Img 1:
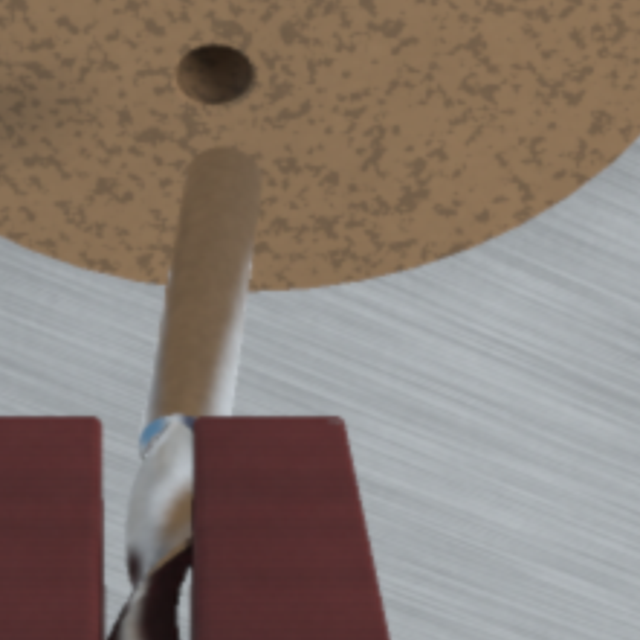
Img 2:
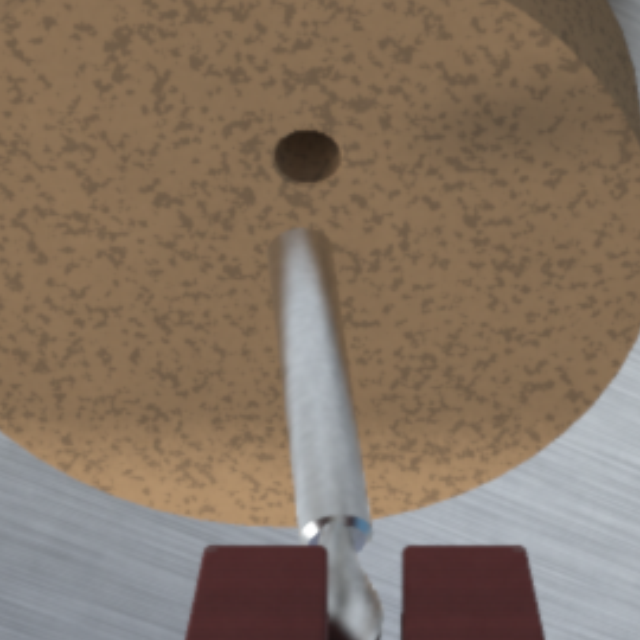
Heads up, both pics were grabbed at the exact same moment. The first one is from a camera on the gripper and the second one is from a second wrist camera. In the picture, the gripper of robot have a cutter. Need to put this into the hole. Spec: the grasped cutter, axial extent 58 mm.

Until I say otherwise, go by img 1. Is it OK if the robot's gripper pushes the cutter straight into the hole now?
Not yet. Tilt the cutter's rear end 6° right and 7° farther from the camera, pivoting on its leading end. Then slide it straight in.
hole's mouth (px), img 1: [214, 77]
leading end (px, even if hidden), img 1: [225, 174]
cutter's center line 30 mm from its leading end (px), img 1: [173, 501]
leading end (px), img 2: [298, 246]
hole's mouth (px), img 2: [308, 158]
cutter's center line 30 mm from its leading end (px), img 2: [343, 590]
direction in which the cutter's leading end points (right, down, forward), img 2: [-0.11, -0.75, 0.65]
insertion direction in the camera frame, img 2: [0.00, -0.67, 0.74]
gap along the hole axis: 10 mm
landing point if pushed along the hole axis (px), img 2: [301, 163]
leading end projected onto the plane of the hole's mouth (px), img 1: [221, 72]
